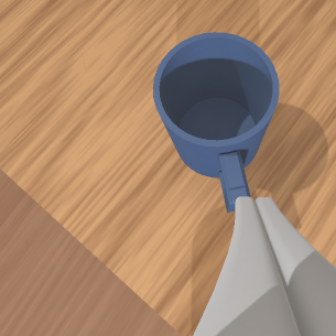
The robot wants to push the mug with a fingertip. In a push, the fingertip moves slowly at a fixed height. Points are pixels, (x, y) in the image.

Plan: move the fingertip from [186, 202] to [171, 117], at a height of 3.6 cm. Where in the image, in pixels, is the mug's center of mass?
[218, 126]

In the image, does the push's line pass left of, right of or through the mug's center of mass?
Left of it

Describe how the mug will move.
It slides, and turns clockwise by about 30° (seen from above).
